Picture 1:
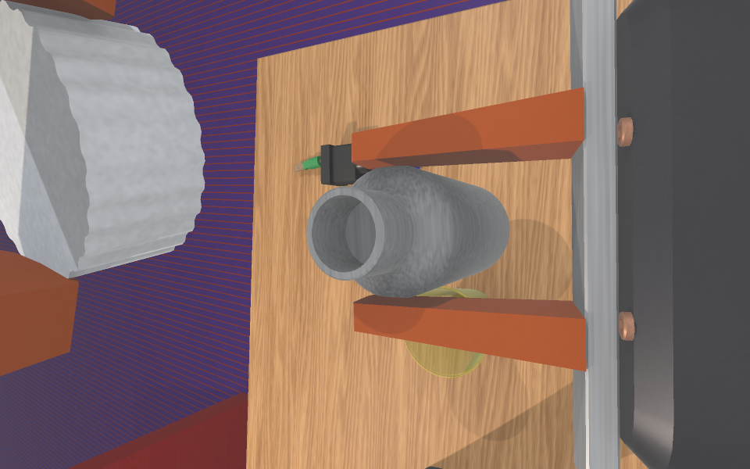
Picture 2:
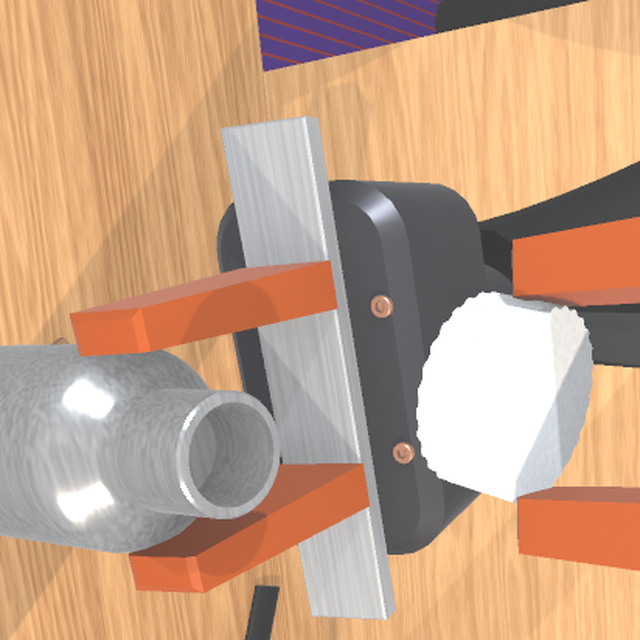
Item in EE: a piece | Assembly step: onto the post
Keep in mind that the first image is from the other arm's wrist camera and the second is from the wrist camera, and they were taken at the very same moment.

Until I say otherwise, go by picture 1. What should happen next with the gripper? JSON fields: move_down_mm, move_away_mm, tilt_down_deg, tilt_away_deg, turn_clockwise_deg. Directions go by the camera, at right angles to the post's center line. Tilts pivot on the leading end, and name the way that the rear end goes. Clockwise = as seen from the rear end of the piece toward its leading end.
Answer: {"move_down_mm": 11.5, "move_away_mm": 1.1, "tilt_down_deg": -12, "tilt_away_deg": -2, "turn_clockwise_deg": 0}
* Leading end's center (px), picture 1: [134, 146]
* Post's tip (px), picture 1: [342, 233]
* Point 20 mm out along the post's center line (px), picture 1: [279, 235]
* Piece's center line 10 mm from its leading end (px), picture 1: [33, 150]
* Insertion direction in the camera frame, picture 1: [0.50, -0.02, 0.87]
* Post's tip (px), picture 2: [233, 454]
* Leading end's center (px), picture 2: [476, 388]
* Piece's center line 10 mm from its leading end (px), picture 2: [539, 404]
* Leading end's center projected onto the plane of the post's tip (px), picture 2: [231, 384]
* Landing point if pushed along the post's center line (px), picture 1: [349, 182]
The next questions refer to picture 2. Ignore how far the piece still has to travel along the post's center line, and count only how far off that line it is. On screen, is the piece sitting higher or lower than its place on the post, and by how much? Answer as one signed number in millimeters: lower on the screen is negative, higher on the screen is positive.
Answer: +11.5 mm
